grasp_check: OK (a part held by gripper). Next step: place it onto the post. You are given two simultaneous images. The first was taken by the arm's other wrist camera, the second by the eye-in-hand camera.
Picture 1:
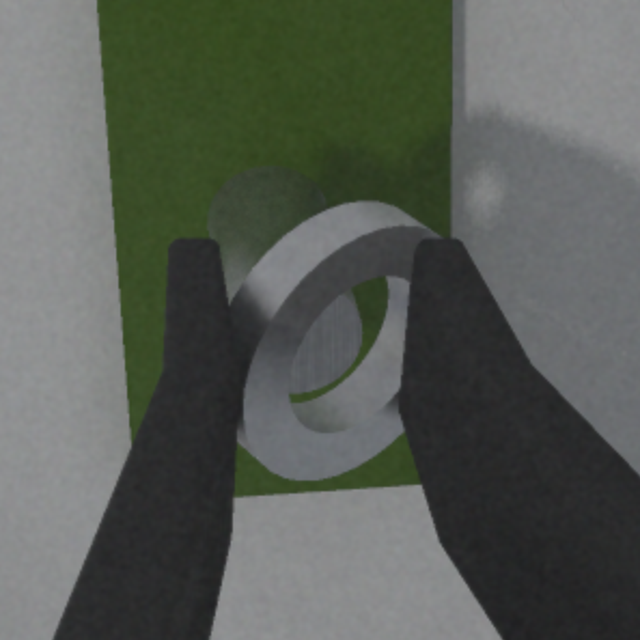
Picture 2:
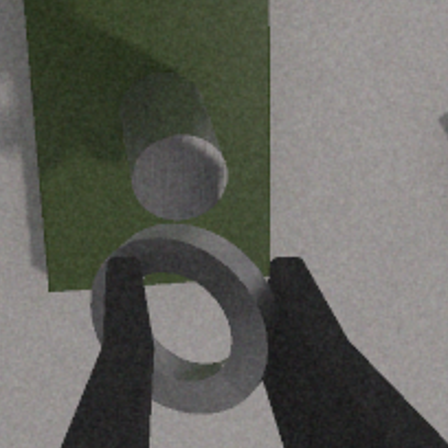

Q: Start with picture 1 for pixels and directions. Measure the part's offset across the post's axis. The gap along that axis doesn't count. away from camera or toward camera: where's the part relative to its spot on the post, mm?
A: toward camera, 13.8 mm
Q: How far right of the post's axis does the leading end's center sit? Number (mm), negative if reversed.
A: +3.3
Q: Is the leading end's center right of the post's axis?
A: yes
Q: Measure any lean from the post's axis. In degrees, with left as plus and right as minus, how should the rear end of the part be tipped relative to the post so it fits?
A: +30°
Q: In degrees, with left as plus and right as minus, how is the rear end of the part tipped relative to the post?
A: -30°
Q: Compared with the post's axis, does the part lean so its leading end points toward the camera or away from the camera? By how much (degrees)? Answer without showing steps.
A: toward, 11°
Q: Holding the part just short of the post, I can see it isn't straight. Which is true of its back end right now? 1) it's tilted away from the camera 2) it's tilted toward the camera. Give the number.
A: 1
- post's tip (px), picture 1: (294, 337)
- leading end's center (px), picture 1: (322, 327)
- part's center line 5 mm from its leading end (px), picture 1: (352, 350)
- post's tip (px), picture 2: (179, 178)
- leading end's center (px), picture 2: (191, 310)
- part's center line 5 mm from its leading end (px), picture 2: (178, 324)
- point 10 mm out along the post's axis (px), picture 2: (186, 205)
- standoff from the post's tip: 19.8 mm
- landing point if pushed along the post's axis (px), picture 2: (177, 249)
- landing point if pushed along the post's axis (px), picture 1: (298, 235)
